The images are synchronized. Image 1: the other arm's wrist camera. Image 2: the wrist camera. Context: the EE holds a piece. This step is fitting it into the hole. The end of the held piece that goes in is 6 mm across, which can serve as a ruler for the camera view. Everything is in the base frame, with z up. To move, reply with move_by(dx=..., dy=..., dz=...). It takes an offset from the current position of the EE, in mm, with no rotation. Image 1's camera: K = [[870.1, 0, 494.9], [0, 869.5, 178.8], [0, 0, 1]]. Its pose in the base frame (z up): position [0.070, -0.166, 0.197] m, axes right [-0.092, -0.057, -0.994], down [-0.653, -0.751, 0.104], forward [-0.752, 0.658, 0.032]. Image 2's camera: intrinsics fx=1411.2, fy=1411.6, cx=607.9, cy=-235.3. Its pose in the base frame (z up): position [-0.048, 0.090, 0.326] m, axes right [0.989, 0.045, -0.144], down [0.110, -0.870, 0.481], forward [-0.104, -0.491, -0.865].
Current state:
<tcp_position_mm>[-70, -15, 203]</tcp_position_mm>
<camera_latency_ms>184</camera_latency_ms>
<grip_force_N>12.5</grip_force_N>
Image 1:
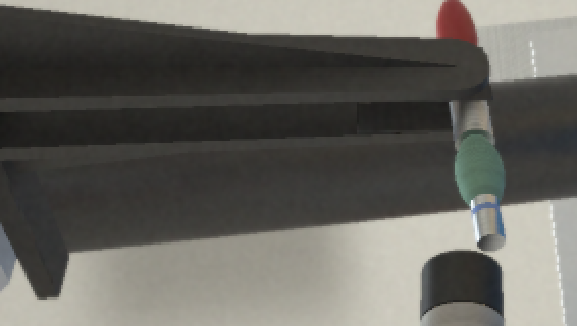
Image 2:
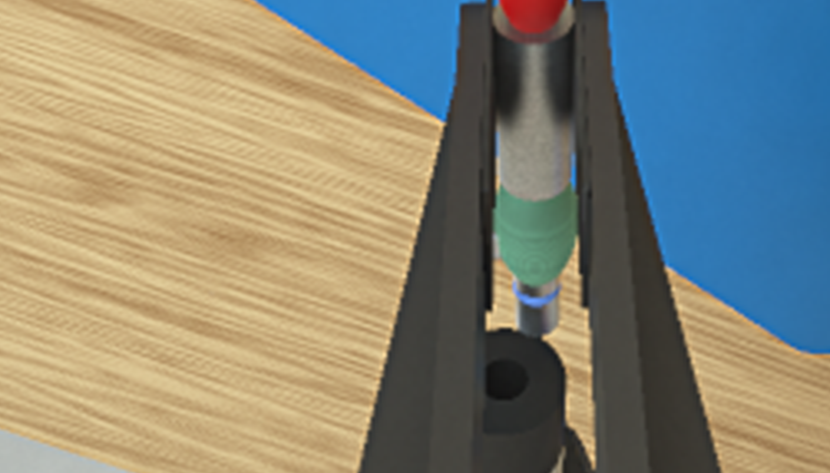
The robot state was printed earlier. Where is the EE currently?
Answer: [-70, -15, 203]

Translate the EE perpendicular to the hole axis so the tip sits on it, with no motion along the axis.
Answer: move_by(dx=-3, dy=0, dz=6)

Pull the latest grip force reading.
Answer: 12.5 N
